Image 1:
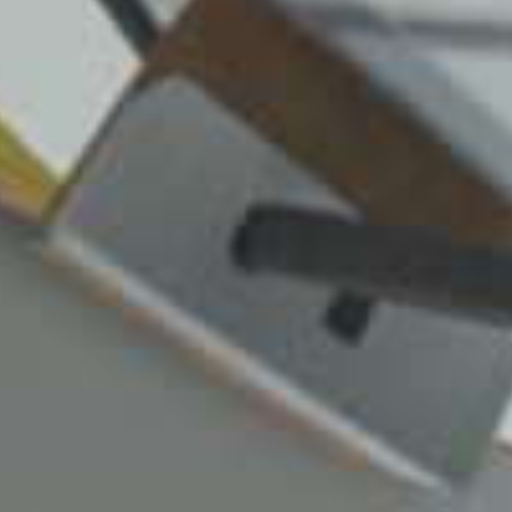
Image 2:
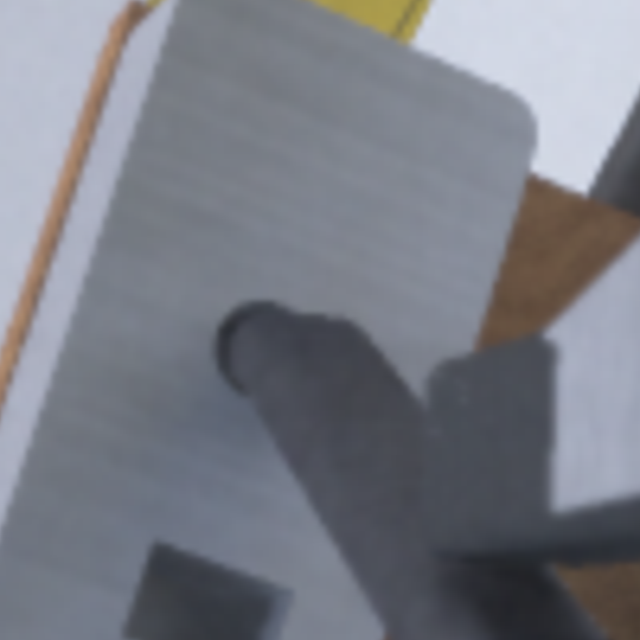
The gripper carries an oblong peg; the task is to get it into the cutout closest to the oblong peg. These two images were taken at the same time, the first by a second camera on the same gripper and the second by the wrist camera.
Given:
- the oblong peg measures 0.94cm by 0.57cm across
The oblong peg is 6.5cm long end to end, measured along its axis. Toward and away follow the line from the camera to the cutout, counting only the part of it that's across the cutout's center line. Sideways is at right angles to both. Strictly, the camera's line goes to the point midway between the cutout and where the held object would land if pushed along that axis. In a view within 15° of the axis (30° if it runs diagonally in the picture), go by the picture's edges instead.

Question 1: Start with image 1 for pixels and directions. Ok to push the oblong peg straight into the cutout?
No. Swing the oblong peg's back end 15 degrees up in the image and 18 degrees toward the camera, pivoting on its tip. Roll it 17 degrees clockwise, as seen from its back end. Then guide it straight in.
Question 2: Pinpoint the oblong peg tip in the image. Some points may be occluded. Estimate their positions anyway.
[264, 235]
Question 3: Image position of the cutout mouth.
[258, 237]
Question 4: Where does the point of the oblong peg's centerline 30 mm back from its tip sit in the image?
[439, 272]
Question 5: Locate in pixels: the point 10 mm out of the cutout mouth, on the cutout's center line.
[289, 231]
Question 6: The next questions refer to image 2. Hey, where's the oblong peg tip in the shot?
[301, 354]
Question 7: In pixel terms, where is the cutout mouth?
[290, 361]
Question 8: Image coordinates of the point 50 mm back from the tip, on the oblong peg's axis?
[466, 595]
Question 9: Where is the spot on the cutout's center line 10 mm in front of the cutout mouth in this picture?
[336, 338]
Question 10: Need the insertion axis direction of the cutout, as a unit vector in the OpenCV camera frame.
[-0.39, 0.02, 0.92]
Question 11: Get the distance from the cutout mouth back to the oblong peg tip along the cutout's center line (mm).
2.3 mm
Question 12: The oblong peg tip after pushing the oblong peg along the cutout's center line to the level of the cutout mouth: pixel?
[290, 359]
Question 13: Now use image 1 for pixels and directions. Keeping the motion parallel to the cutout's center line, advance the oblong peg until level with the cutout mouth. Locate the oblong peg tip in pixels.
[257, 236]
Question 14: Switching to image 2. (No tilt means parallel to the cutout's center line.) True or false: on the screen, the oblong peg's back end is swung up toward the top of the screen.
False
